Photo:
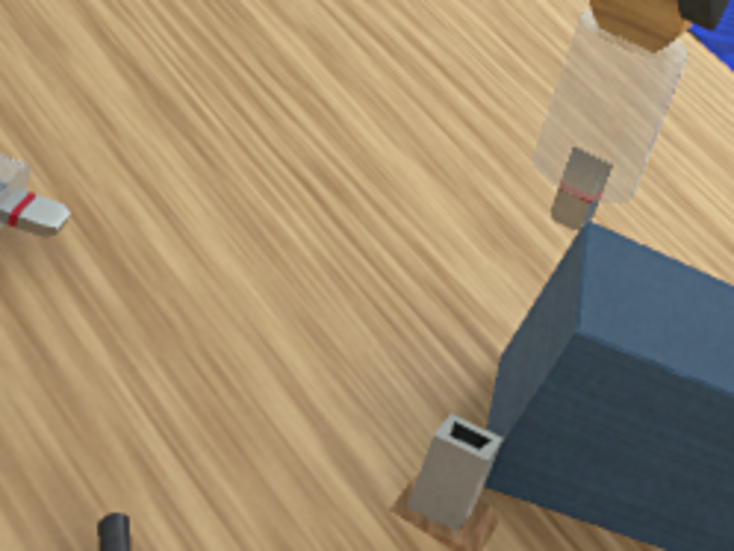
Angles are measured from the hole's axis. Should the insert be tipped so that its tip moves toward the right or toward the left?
Its tip should move toward the left.
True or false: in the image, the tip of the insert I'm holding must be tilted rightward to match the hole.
False
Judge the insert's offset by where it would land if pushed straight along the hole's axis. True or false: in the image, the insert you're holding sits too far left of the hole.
False
